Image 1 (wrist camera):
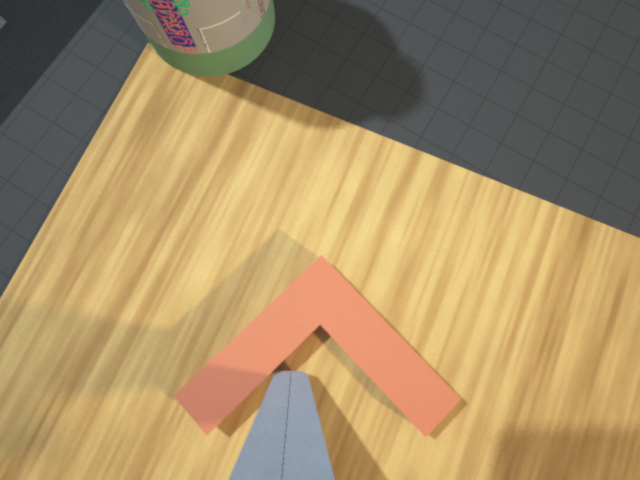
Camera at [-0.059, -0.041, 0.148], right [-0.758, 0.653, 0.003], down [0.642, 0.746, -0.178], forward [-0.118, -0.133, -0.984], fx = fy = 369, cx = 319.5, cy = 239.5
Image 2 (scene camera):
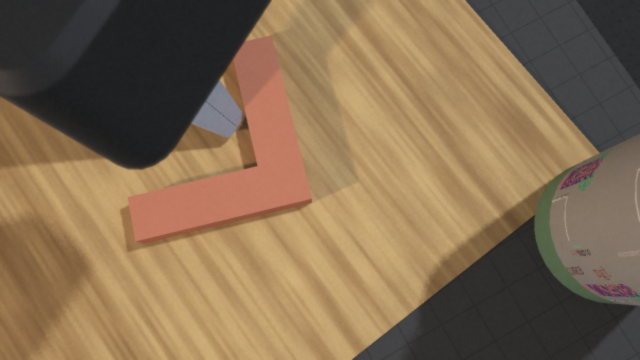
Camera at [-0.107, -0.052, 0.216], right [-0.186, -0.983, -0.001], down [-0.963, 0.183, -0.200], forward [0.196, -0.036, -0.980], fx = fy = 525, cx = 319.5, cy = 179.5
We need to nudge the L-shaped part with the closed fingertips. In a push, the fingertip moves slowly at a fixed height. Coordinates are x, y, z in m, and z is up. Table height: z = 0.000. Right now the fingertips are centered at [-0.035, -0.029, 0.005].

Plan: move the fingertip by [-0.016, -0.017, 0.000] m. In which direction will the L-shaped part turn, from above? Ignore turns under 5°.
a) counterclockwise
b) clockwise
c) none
b

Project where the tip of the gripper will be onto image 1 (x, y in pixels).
[294, 309]

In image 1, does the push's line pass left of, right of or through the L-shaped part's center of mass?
Left of it

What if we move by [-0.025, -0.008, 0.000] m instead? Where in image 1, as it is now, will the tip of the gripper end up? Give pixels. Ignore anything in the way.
[329, 313]

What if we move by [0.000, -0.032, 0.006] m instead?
[234, 308]

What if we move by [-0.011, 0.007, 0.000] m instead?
[326, 368]

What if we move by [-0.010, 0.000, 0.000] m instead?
[311, 356]
